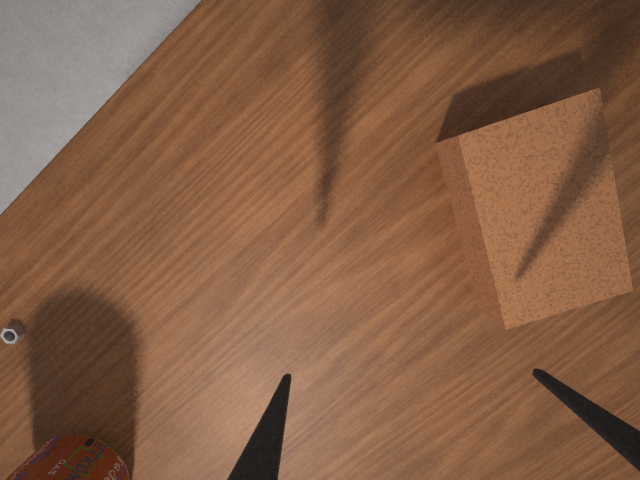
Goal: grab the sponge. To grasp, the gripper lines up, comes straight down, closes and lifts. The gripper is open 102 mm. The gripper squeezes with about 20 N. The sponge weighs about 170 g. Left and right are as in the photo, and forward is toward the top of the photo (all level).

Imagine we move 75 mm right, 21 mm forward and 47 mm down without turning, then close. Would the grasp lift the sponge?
No.

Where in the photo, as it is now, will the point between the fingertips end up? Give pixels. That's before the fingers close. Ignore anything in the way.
(523, 290)

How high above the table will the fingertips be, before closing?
18 mm
